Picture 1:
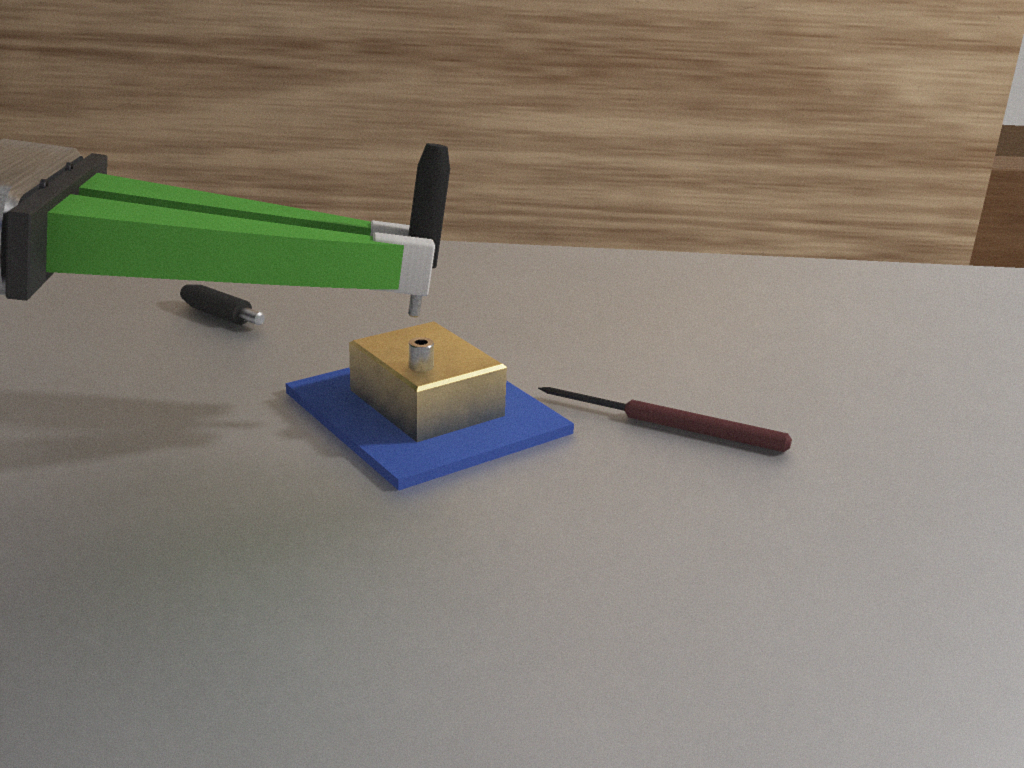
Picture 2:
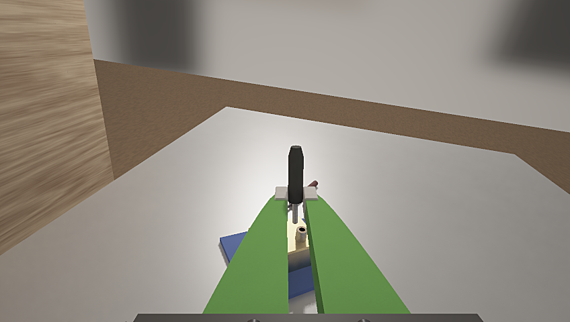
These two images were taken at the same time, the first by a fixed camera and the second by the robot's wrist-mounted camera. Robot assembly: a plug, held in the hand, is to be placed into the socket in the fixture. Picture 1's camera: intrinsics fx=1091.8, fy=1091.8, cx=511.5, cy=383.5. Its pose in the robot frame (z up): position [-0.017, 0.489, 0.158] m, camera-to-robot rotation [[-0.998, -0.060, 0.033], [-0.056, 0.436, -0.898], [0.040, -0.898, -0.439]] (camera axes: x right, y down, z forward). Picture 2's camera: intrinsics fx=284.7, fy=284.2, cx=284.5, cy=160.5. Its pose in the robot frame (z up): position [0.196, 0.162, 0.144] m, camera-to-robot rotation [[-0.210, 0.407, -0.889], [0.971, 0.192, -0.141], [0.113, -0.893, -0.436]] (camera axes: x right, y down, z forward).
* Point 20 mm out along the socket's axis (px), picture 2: [306, 207]
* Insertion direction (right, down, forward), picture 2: [-0.11, 0.89, 0.44]
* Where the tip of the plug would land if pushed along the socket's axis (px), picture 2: [293, 230]
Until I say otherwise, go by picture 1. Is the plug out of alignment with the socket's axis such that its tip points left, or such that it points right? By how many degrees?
7.4° left
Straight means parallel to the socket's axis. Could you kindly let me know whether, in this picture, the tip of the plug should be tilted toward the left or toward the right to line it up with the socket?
The tip should be tilted toward the right.
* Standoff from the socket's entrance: 6.9 mm
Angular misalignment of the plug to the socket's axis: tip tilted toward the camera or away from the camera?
Toward
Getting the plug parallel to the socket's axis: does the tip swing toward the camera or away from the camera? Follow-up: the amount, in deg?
7.1° away
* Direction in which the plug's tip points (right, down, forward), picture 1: [-0.16, 0.94, 0.31]
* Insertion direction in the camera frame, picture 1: [-0.04, 0.90, 0.44]
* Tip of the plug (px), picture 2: [295, 223]
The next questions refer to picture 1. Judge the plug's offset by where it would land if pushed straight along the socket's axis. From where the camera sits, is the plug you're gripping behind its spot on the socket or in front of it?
Behind
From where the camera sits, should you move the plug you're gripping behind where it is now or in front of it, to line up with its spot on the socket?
In front
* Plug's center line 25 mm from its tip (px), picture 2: [295, 191]
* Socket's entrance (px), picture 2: [302, 229]
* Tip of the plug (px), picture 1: [413, 316]
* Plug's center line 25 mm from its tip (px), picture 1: [423, 243]
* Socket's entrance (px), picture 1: [421, 342]
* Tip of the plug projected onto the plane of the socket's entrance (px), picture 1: [413, 334]
